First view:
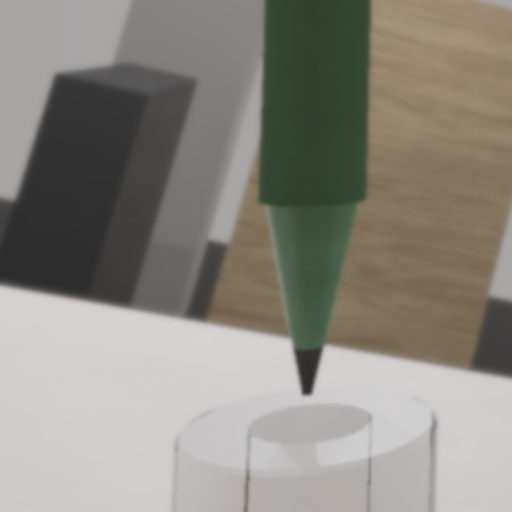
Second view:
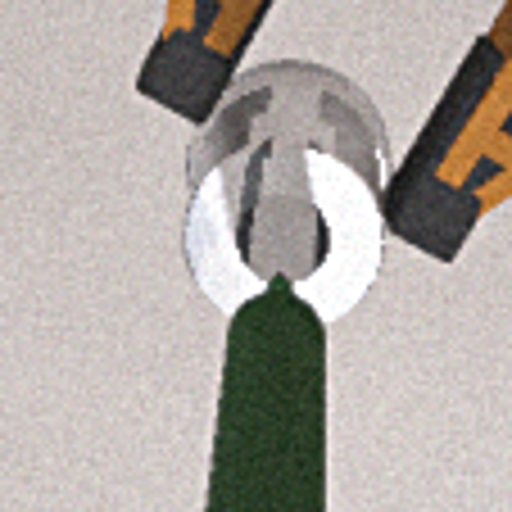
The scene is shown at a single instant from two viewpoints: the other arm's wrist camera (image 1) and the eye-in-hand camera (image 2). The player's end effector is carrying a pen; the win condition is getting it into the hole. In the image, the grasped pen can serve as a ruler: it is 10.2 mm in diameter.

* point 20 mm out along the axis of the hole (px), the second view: (278, 306)
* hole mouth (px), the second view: (283, 240)

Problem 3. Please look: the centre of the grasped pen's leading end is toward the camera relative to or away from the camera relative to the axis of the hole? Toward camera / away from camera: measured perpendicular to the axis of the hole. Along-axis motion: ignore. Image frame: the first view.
away
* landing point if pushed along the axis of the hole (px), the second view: (280, 271)
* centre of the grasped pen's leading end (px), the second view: (279, 275)
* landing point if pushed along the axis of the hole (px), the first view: (306, 410)
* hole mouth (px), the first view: (311, 422)
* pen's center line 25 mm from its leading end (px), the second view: (274, 362)
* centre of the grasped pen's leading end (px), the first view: (307, 394)
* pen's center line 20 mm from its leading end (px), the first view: (313, 180)
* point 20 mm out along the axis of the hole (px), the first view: (319, 198)

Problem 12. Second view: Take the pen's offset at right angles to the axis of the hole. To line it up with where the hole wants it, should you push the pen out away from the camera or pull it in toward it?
Pull in
